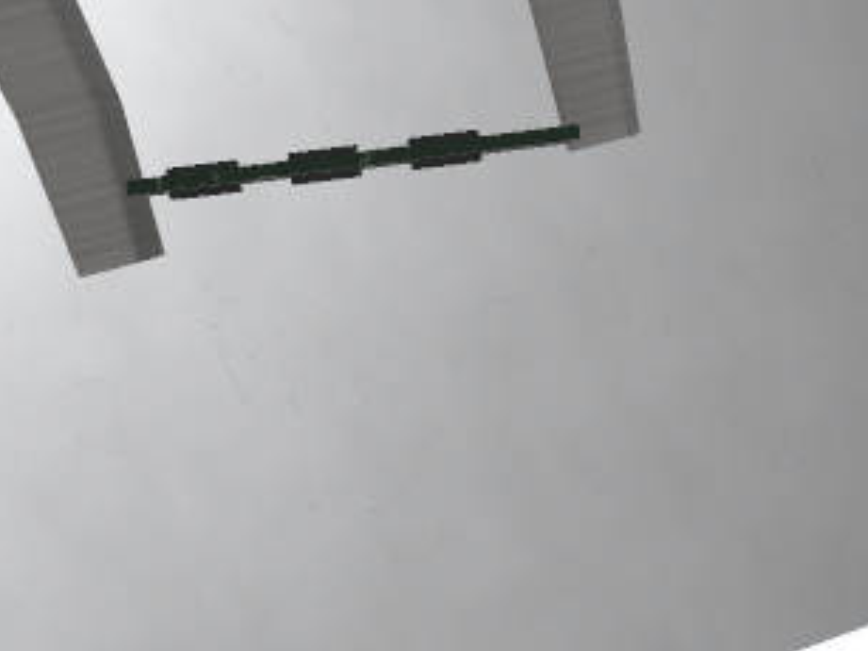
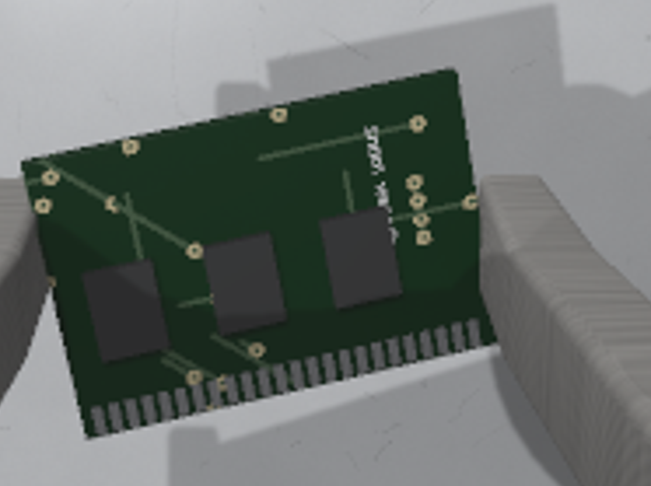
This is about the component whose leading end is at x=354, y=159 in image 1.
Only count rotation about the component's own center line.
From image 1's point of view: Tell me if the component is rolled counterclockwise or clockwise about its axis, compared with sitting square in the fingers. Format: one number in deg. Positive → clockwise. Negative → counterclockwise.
7
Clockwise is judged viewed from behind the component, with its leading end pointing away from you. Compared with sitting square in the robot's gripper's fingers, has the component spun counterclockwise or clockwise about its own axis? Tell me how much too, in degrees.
7° counterclockwise
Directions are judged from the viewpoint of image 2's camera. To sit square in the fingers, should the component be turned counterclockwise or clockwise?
Clockwise
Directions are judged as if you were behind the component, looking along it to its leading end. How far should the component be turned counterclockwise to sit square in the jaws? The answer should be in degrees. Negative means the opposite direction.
-7
